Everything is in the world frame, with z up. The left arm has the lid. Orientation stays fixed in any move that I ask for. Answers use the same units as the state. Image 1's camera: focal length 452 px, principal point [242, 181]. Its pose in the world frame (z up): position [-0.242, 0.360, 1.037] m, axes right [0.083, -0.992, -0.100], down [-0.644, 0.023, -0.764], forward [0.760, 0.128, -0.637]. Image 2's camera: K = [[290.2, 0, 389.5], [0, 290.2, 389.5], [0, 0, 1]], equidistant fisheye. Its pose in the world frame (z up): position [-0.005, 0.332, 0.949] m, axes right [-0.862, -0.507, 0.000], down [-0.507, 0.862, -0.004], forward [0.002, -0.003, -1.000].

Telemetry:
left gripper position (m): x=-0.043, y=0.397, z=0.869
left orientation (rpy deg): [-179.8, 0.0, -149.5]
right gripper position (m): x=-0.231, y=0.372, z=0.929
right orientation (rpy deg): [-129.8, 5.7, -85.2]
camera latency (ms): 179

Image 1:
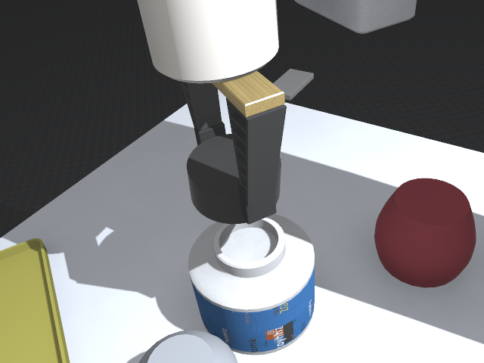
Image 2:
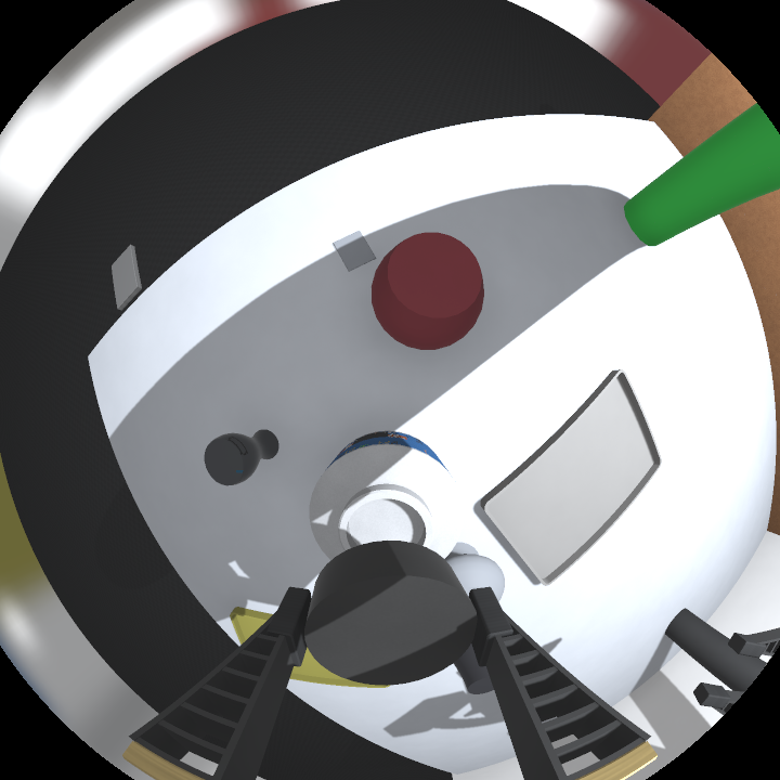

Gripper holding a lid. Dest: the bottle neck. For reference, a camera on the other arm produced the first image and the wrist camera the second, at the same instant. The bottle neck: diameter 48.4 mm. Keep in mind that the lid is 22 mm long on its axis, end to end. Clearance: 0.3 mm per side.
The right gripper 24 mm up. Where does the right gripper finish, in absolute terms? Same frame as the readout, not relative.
x=-0.231, y=0.372, z=0.953

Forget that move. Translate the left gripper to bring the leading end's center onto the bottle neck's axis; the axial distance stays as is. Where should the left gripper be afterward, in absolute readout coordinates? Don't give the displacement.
x=-0.040, y=0.393, z=0.869
